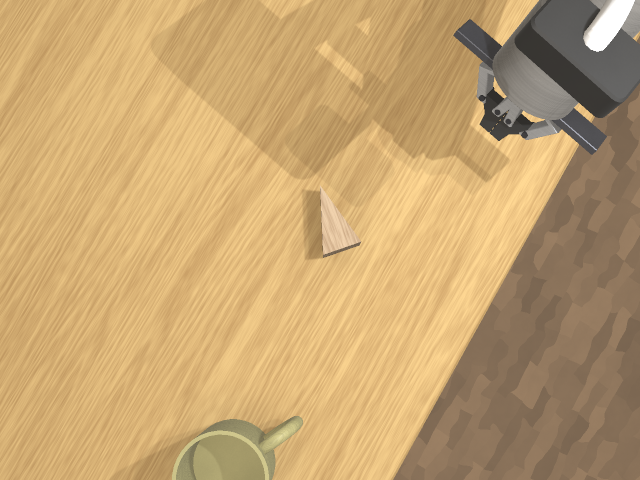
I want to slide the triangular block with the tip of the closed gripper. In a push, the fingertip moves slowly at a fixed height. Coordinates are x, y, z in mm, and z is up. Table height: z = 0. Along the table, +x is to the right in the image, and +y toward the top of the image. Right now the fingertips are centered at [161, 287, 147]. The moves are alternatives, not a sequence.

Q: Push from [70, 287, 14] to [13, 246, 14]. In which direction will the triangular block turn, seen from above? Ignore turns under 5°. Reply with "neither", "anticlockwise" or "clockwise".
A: anticlockwise

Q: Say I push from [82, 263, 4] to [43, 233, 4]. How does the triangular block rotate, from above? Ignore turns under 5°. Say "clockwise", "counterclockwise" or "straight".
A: counterclockwise

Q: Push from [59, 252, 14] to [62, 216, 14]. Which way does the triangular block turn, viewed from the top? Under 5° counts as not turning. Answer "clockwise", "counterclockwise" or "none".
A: clockwise

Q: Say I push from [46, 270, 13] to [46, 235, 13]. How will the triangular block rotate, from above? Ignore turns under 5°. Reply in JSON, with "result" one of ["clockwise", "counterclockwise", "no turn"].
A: {"result": "counterclockwise"}

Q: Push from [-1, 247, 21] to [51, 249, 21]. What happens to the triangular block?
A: It slides, and turns clockwise by about 65° (seen from above).

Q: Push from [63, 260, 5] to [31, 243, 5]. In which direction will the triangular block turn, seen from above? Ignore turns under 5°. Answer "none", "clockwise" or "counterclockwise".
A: counterclockwise

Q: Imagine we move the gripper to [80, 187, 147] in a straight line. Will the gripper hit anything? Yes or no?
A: No
